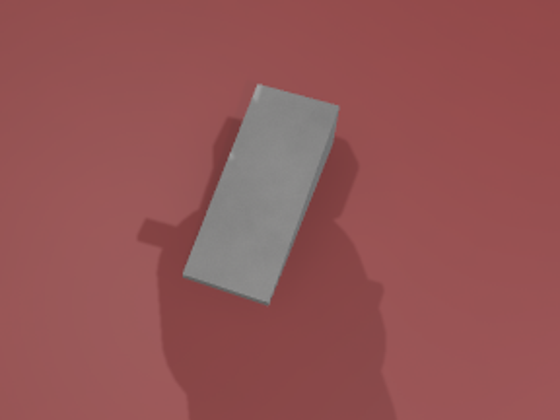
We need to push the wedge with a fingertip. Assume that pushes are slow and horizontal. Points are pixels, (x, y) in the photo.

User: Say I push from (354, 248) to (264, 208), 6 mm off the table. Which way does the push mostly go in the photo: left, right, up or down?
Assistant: left

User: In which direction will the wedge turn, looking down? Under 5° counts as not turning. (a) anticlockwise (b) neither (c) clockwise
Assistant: c
